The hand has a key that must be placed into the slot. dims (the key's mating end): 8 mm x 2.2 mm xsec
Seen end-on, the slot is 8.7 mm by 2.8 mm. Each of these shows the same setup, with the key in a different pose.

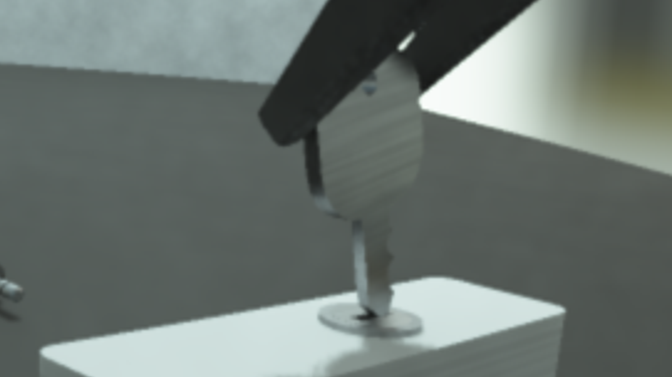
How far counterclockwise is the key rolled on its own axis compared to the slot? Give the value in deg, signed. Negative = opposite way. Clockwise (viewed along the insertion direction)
0
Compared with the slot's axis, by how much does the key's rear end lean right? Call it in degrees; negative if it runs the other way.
-10
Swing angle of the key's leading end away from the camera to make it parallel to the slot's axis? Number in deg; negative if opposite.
-9
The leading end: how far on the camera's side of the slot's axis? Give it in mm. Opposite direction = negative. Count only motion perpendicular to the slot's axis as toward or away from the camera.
-0.3
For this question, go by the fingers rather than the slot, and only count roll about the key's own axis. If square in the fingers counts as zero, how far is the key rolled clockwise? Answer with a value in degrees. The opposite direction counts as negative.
0
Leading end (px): [379, 313]
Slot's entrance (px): [370, 316]
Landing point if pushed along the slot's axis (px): [378, 316]
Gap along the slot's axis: 0.5 mm

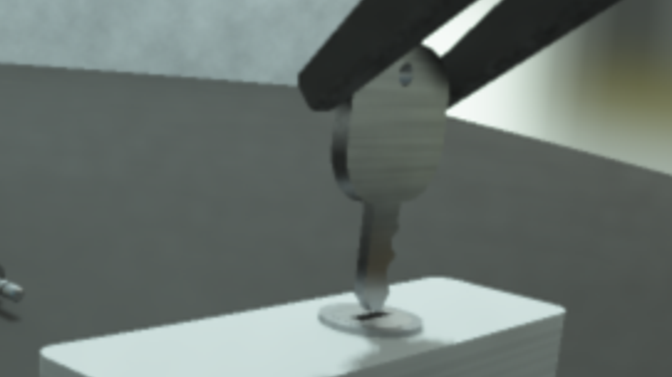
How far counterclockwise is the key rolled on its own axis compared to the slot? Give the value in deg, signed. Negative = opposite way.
0
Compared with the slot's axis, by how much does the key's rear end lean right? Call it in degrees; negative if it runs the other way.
0
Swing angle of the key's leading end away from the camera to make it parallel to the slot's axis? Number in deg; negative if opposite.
0
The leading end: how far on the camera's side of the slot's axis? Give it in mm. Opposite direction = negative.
0.0
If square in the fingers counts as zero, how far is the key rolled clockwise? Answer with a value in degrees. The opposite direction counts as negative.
0
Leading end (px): [371, 309]
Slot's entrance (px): [370, 316]
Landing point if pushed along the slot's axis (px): [370, 316]
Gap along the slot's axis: 1.2 mm

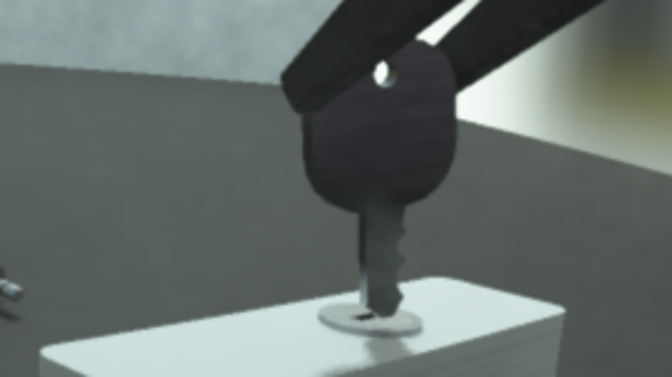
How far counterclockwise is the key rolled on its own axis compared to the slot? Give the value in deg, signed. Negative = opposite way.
-19
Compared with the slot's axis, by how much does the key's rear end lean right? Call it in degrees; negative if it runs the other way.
-7
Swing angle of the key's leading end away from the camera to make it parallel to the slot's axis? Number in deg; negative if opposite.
-7
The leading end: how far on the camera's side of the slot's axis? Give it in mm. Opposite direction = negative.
+7.1
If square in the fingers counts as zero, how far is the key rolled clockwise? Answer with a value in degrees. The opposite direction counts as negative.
+20
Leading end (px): [384, 315]
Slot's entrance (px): [370, 316]
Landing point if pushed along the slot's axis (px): [383, 328]
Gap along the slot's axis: 2.1 mm

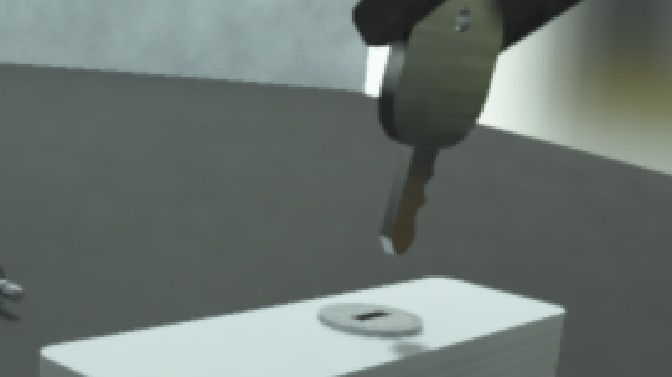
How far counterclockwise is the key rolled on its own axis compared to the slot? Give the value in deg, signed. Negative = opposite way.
0
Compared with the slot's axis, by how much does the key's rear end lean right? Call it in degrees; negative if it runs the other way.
+8
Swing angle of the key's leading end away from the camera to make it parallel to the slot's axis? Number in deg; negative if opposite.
-4
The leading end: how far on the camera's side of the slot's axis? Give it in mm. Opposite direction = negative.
+2.1
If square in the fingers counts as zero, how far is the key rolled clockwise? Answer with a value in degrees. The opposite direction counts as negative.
0
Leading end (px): [394, 252]
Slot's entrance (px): [370, 316]
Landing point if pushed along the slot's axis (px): [386, 321]
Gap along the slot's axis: 11.7 mm

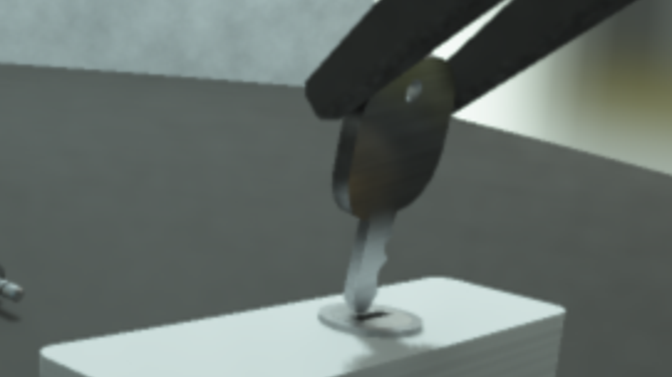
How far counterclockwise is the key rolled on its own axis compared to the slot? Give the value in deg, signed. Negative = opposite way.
+3
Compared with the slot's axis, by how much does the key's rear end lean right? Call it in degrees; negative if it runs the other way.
+5
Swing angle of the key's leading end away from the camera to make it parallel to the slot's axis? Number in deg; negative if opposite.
-13
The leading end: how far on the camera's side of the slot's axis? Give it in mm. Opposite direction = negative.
-1.4
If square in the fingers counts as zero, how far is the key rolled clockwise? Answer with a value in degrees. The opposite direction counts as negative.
-1
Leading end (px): [358, 309]
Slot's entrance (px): [370, 316]
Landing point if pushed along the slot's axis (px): [358, 312]
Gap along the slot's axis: 0.5 mm

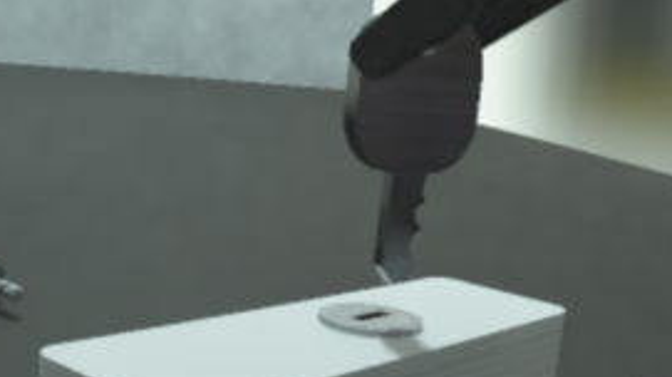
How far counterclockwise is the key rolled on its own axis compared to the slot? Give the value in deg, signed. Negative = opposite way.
-13
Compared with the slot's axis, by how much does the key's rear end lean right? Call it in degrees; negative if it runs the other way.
0
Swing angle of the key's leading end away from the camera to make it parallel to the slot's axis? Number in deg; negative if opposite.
0
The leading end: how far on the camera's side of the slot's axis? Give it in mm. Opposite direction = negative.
+2.3
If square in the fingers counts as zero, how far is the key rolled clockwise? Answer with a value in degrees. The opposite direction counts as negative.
+30
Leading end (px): [393, 282]
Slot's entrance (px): [370, 316]
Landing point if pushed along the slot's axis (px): [389, 321]
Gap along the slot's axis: 6.8 mm

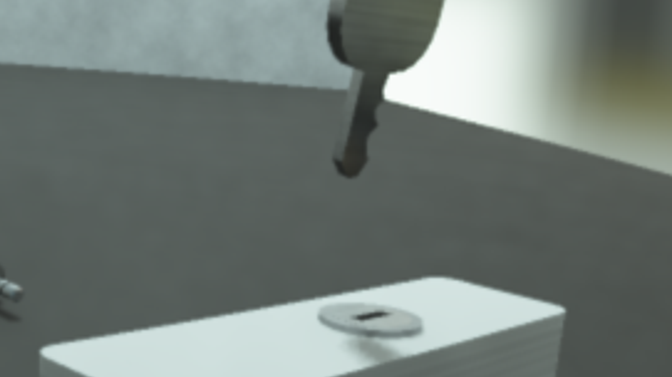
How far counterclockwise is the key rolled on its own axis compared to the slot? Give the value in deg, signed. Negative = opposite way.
0
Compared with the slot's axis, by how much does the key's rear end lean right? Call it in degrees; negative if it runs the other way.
+7
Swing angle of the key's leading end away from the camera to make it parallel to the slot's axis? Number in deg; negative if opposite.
-5
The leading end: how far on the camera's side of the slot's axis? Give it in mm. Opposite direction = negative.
-4.7
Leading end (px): [347, 175]
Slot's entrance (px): [370, 316]
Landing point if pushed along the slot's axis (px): [333, 305]
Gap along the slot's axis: 22.7 mm

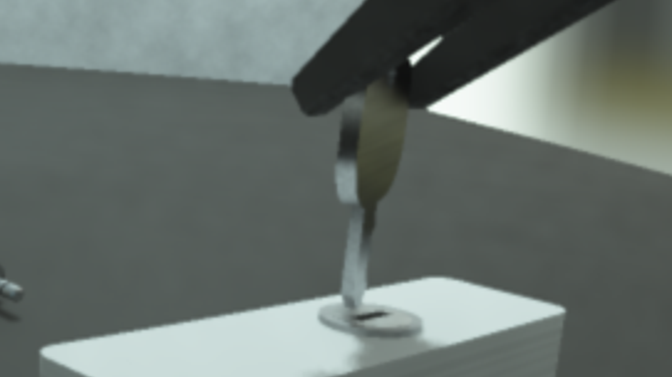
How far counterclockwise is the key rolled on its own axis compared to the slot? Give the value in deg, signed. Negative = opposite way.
+20
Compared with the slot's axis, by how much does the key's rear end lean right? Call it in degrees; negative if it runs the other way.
+1
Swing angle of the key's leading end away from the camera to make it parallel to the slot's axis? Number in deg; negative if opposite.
-4
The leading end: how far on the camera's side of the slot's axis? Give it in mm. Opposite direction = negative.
-2.4
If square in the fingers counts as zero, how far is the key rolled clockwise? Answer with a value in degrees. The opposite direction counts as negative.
-20
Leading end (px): [352, 306]
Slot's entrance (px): [370, 316]
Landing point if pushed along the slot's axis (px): [352, 310]
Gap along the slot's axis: 0.8 mm
